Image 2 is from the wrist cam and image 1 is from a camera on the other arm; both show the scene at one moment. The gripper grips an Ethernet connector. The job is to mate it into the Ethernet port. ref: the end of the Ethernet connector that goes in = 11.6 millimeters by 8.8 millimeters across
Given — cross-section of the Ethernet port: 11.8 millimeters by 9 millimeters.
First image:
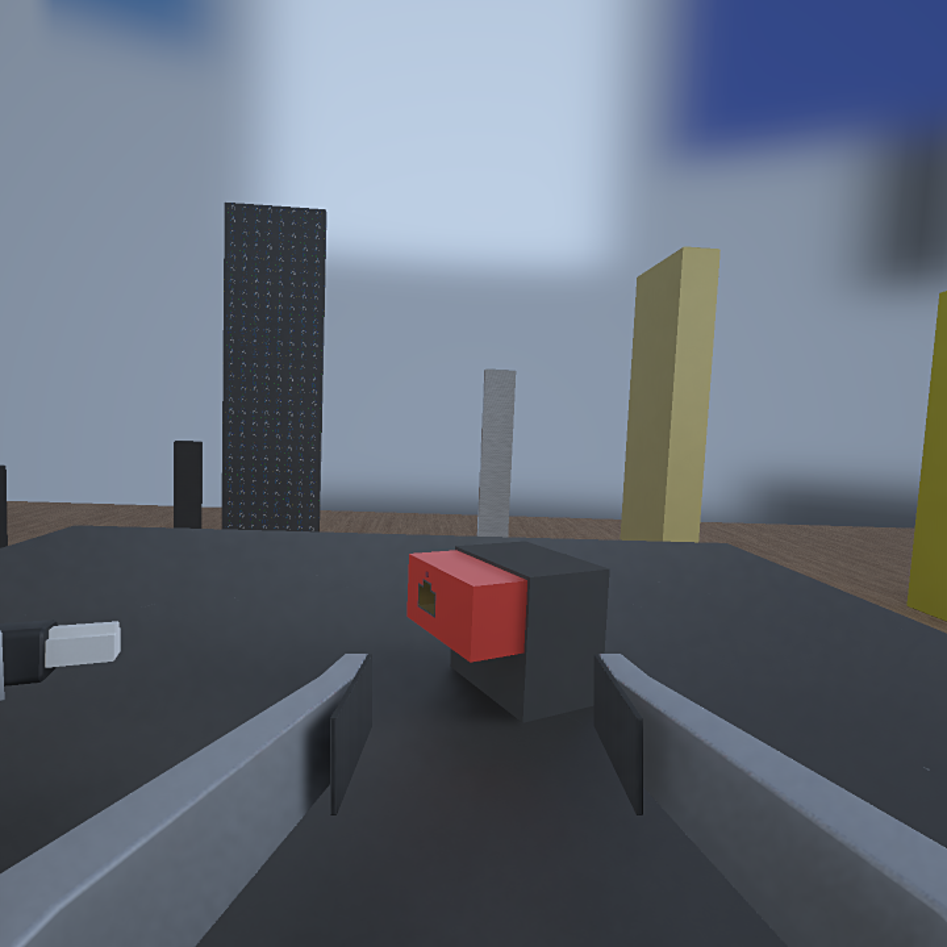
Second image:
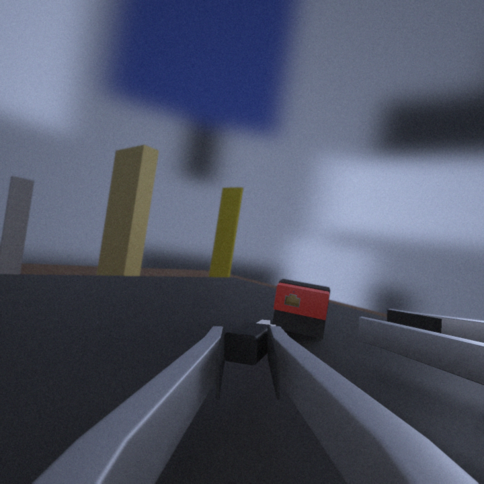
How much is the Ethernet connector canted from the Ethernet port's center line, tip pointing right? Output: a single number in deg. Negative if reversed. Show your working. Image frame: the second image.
Tip at (266, 329)
30 mm back along its center line: (247, 343)
If it were straight, that would be at (254, 345)
The difference has a component of 7.7 px left
At about 2.04 px/mm, that's 7.7 / 2.04 = 3.8 mm
Its rear end leans asin(3.8 / 30) = 7° that way, so its tip points right
Answer: 7
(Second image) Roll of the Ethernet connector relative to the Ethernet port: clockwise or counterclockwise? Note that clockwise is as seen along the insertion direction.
Counterclockwise
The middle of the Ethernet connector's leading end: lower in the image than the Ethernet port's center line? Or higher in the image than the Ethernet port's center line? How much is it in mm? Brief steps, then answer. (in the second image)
Tip at (266, 329), Ethernet port at (292, 301)
Gap along the axis ≈ 86.9 mm
Pushed straight in, it lands at (284, 304)
Its miss has a component of 3.8 px down in the image
Scale that way ≈ 1.16 px/mm
Offset = 3.8 / 1.16 = 3.3 mm
Answer: Lower, 3.3 mm
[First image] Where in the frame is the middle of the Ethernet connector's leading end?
(117, 643)
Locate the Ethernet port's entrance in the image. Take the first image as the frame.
(426, 599)
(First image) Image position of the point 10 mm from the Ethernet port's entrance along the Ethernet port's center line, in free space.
(398, 603)
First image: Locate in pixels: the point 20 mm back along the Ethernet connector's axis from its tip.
(26, 651)
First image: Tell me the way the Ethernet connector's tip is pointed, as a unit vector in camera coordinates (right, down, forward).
[0.92, 0.01, 0.38]
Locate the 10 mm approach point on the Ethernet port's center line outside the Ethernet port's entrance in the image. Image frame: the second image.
(291, 303)
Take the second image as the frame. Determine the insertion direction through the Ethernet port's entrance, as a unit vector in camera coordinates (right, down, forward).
[0.26, 0.04, 0.96]
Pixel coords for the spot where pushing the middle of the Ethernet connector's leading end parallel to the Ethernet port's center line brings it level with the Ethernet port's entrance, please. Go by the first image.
(417, 607)
